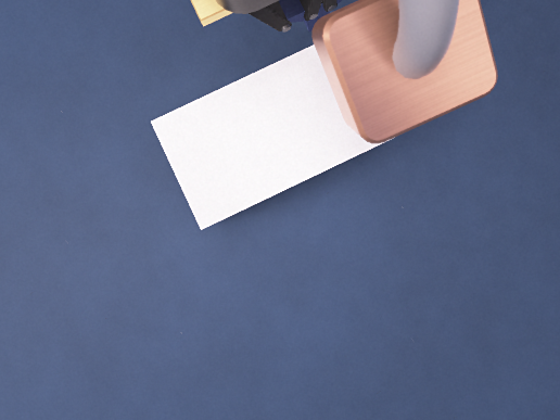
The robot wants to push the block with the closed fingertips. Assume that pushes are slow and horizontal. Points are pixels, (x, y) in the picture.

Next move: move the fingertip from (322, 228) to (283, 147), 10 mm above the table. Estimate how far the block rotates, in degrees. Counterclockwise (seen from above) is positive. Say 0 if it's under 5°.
0
